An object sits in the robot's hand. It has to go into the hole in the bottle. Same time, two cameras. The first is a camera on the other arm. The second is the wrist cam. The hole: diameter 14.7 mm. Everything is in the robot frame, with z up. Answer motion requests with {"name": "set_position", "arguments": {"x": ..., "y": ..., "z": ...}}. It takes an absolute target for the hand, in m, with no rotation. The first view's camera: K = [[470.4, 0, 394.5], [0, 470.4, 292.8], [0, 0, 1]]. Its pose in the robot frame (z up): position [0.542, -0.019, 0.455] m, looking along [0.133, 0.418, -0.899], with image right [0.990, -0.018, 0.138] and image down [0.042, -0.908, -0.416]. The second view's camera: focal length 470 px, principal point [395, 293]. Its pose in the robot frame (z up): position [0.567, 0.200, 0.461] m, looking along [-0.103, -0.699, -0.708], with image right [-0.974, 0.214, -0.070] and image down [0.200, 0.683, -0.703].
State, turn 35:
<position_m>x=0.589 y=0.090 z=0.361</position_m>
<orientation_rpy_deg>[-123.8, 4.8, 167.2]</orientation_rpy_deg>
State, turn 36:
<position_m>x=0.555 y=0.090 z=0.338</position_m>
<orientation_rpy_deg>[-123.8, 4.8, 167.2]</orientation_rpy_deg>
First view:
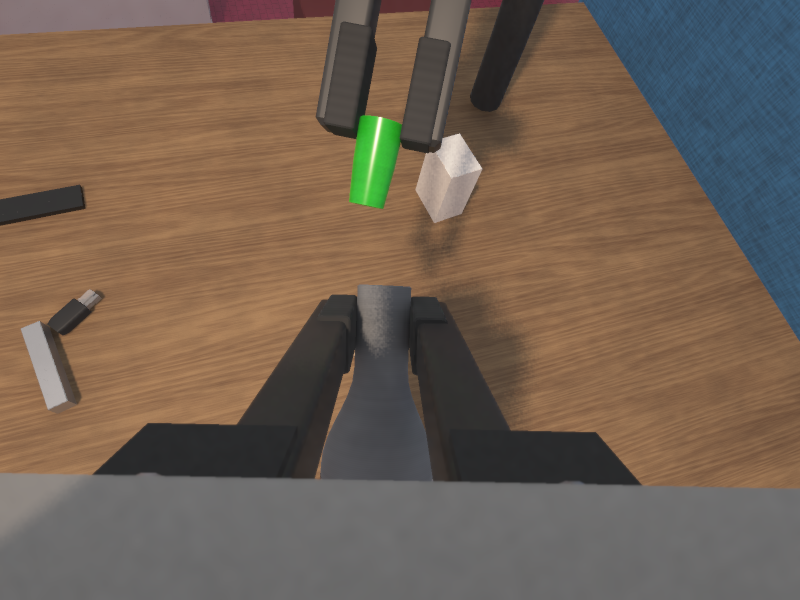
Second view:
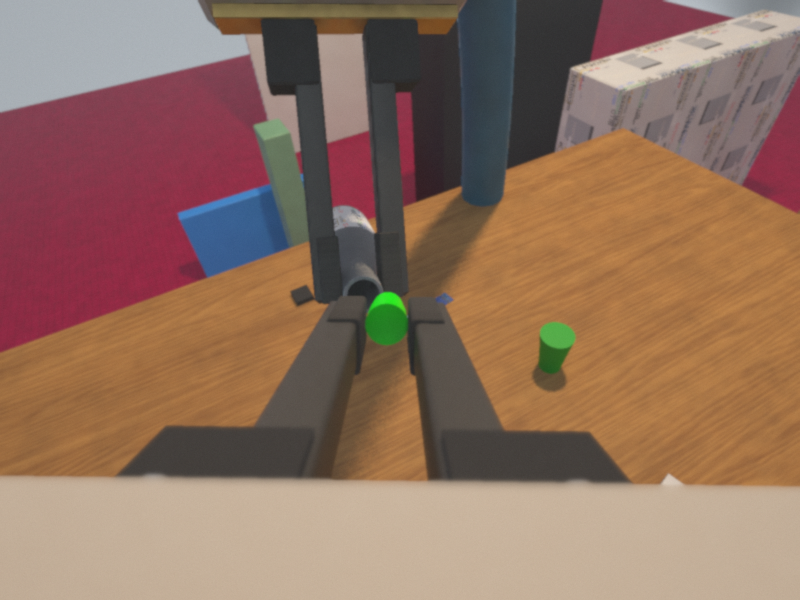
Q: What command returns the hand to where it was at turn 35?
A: {"name": "set_position", "arguments": {"x": 0.589, "y": 0.090, "z": 0.361}}
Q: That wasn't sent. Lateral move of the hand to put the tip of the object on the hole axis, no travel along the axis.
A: {"name": "set_position", "arguments": {"x": 0.563, "y": 0.091, "z": 0.335}}
